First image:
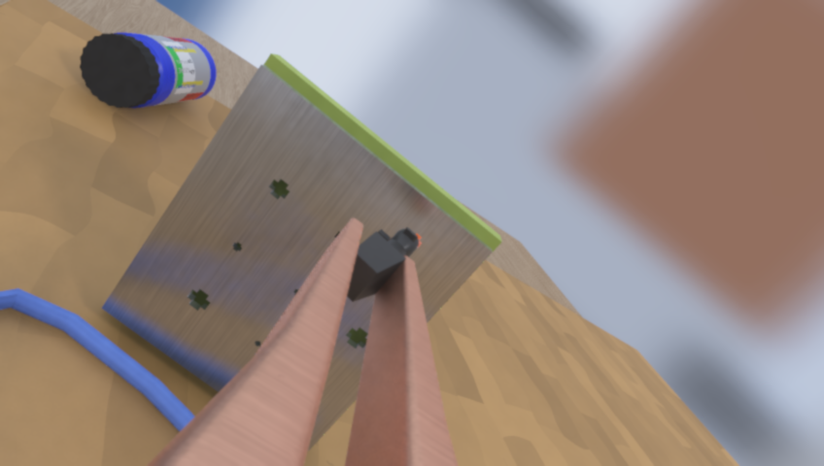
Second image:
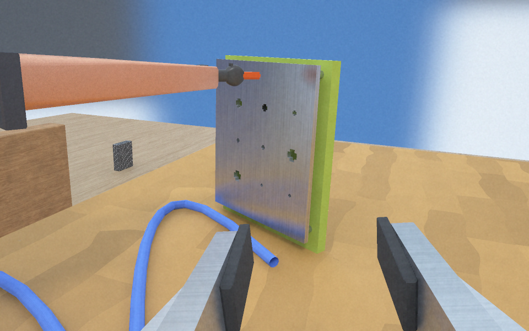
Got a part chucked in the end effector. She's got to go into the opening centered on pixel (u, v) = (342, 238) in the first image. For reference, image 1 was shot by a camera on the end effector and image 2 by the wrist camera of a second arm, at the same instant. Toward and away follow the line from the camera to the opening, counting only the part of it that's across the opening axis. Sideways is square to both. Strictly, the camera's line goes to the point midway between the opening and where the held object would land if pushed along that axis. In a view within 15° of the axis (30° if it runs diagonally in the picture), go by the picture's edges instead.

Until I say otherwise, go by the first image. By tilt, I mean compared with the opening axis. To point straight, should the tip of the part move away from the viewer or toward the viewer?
toward
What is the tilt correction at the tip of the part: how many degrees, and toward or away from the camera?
2° toward the camera
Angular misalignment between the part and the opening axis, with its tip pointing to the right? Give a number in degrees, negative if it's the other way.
13
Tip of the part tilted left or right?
Right
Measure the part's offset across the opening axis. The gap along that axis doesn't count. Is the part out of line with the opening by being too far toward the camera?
Yes
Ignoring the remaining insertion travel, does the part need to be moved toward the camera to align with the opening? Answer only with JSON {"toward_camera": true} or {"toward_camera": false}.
{"toward_camera": false}
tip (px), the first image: (414, 240)
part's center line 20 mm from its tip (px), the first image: (393, 252)
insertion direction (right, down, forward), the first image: [0.09, -0.28, 0.96]
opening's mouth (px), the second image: (264, 107)
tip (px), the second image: (258, 75)
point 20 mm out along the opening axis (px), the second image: (241, 109)
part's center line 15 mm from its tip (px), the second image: (235, 75)
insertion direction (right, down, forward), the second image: [0.73, -0.15, 0.67]
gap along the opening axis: 22 mm
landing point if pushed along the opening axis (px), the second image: (284, 75)
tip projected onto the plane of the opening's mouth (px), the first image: (420, 221)
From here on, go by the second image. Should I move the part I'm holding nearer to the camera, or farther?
I should move it farther.
